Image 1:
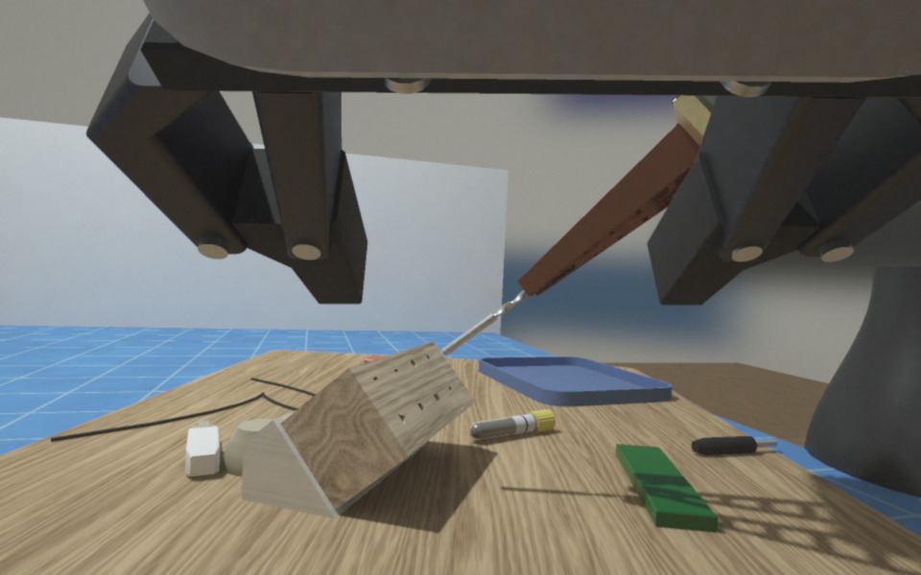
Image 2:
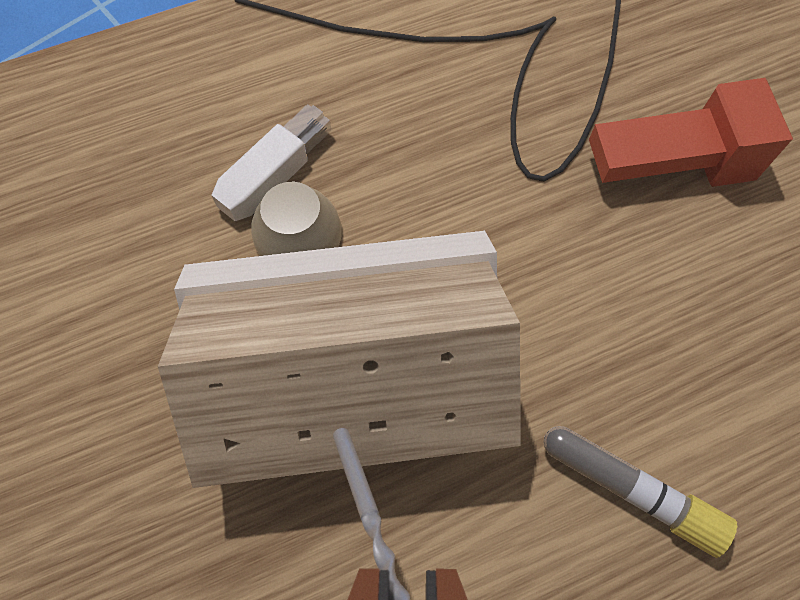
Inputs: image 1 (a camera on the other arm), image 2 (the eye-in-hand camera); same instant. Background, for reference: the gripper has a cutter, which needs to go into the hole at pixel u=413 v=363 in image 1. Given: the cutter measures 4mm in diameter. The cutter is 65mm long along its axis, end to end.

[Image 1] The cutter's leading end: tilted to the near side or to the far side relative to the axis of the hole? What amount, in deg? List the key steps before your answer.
If it were straight, the cutter would be seen about 70° from end-on
It's seen about 81° from end-on
Its back end leans 81 - 70 = 11° to the far side, so its leading end points to the near side
Answer: 11° to the near side
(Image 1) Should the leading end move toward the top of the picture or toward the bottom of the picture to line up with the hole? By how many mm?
4.8 mm up
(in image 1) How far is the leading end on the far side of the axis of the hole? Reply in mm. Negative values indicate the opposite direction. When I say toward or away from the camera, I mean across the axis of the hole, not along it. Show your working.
Image 1: leading end at [443, 353], hole at [413, 363]
Image 2: leading end at [340, 433], hole at [370, 367]
Let g be the gap along the axis, d the offset away from image 1's camera, and s the offset downward in image 1
s ≈ 4.8 mm
In image 1 it looks 13.6 mm out along the axis: 0.92 g + 0.39 d = 13.6
In image 2 it looks -9.0 mm across the axis (right is positive): 0.99 d + 0.12 s = -9.0
Solving: g = 18.9 mm, d = -9.7 mm
Answer: -9.7
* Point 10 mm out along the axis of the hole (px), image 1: [428, 351]
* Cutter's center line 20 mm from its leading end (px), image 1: [478, 327]
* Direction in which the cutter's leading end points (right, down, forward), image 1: [-0.81, 0.59, 0.06]
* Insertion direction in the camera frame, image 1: [-0.75, 0.61, 0.25]
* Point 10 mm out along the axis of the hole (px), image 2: [373, 388]
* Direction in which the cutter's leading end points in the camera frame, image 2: [-0.29, -0.44, 0.85]
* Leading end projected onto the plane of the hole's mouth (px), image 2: [339, 389]
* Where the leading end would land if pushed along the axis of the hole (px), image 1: [413, 376]
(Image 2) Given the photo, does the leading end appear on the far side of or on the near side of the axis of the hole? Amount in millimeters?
6.3 mm to the far side
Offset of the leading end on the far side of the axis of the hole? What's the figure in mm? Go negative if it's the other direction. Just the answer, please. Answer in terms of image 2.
+6.3
